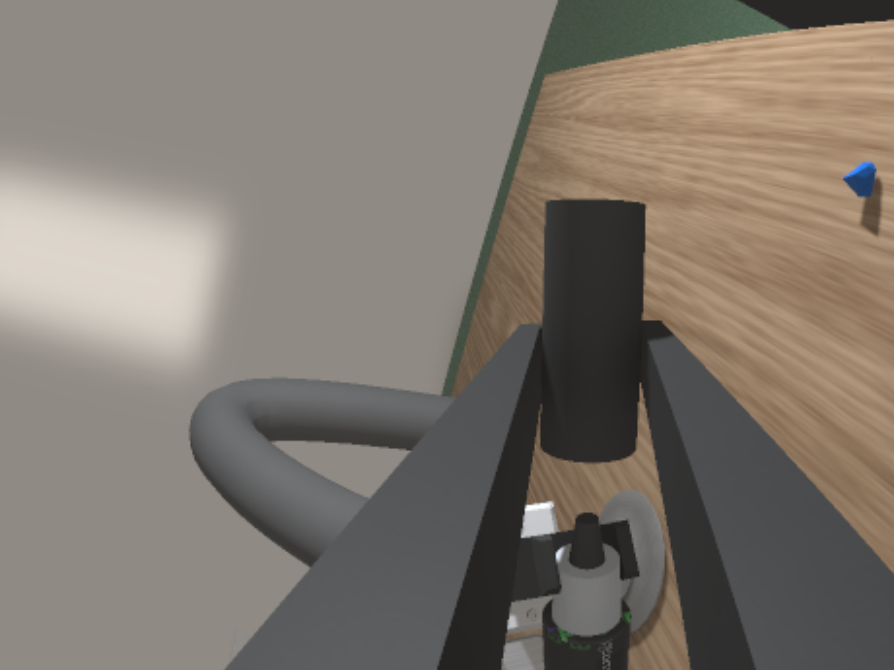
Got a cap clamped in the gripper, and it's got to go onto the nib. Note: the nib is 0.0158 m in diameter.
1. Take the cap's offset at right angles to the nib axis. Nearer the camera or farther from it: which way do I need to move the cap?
Nearer the camera.
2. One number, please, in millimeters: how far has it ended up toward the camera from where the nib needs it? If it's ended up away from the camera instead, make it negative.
-9.3 mm
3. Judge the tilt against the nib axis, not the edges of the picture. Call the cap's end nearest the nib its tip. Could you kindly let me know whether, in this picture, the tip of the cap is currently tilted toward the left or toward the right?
The tip is tilted toward the left.
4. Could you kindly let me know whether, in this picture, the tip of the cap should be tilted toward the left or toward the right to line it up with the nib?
The tip should be tilted toward the right.
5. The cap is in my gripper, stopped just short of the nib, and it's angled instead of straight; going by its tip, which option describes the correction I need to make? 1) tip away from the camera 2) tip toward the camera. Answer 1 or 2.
1
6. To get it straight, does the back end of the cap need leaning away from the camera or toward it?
Toward the camera
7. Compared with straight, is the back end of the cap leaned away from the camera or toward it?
Away from the camera
